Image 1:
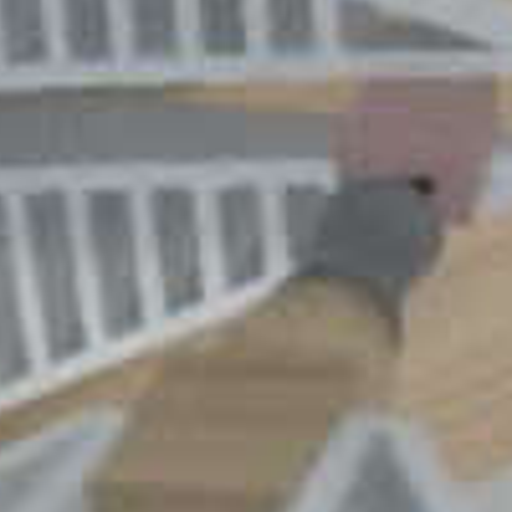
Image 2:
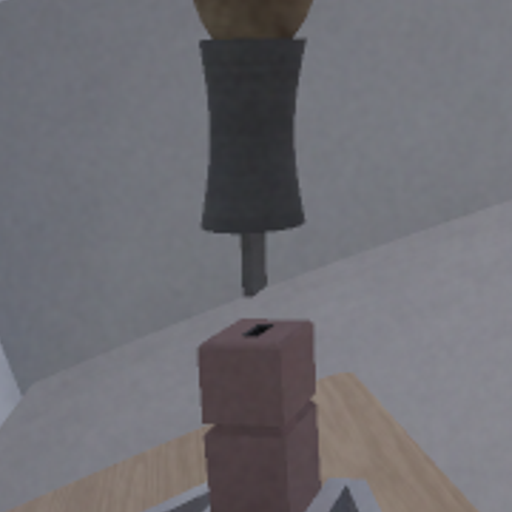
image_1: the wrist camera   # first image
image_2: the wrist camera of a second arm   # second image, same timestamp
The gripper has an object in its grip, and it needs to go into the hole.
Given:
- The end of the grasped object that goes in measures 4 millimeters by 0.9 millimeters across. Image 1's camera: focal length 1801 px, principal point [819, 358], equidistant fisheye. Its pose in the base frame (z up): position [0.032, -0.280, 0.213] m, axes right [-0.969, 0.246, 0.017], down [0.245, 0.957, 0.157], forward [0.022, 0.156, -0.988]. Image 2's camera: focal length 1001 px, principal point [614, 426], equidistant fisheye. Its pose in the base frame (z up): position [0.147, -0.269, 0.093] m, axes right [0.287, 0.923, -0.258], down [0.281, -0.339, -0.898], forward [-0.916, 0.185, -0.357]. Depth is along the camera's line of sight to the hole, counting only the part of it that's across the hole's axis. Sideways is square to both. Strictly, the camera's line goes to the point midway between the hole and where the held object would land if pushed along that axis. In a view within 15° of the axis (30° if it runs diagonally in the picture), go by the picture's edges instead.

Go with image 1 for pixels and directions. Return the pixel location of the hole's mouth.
[403, 186]
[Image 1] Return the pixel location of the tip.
[397, 201]
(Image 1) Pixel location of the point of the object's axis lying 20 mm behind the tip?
[333, 322]
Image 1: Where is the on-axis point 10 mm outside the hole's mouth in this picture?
[384, 237]
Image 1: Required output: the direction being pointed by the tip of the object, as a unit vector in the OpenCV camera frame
[-0.01, -0.46, 0.89]
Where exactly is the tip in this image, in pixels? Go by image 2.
[255, 291]
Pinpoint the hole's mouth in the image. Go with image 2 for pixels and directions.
[257, 330]
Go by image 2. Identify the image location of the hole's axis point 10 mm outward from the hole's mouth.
[254, 213]
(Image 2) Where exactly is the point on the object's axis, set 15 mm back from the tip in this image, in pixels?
[252, 113]
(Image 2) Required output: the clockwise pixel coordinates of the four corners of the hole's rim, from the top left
[241, 335], [258, 325], [272, 325], [257, 336]
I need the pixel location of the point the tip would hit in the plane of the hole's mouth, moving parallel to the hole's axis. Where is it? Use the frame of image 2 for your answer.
[256, 330]
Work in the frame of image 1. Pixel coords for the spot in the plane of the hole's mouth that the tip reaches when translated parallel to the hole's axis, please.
[403, 185]
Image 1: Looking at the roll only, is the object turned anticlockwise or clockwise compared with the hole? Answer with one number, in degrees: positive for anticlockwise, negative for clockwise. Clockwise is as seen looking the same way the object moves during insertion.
0
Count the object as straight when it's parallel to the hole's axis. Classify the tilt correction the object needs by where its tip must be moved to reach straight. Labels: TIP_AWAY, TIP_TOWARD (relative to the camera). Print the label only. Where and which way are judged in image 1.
TIP_AWAY
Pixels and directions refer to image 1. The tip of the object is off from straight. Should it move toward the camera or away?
away
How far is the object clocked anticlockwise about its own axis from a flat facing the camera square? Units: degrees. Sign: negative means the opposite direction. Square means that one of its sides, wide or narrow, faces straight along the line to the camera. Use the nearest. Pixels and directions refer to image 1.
30
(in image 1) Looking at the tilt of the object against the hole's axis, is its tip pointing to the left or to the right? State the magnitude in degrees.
right, 3 deg
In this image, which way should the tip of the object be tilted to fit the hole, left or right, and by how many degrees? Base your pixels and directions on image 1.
Left, 3 degrees
